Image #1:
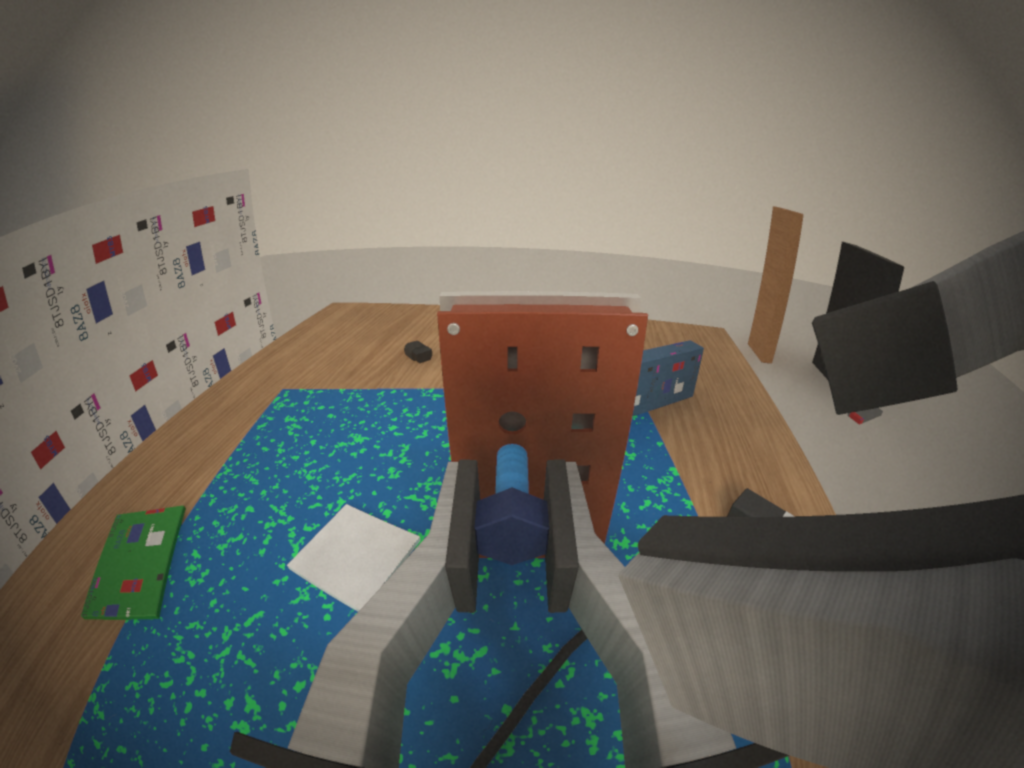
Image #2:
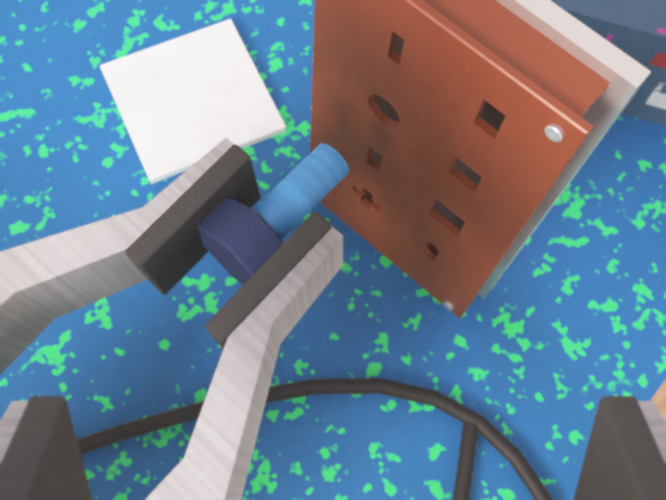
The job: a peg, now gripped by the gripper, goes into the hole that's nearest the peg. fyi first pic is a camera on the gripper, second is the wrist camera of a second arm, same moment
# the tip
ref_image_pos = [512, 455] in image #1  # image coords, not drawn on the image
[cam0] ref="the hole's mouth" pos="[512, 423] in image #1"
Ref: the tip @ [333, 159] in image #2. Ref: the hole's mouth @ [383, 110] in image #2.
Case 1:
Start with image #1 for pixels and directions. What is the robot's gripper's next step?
It's lined up and straight, so guide it straight in.
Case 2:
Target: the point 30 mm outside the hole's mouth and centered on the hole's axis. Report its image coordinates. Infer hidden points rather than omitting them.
[512, 476]
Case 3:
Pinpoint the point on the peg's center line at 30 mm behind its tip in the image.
[512, 521]
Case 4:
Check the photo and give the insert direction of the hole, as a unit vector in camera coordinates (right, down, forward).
[0.00, -0.49, 0.87]
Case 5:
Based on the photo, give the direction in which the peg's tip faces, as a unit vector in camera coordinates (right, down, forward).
[0.00, -0.50, 0.87]
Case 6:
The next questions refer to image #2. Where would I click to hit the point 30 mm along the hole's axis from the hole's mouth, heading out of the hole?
[305, 186]
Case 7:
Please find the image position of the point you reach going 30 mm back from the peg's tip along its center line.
[251, 239]
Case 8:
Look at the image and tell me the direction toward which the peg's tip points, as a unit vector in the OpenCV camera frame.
[0.67, -0.68, 0.29]
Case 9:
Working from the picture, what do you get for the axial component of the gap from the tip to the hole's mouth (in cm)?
1.95 cm
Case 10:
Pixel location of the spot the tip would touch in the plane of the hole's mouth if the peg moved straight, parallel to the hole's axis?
[383, 110]
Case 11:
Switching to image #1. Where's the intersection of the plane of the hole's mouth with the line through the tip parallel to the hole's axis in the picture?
[512, 423]
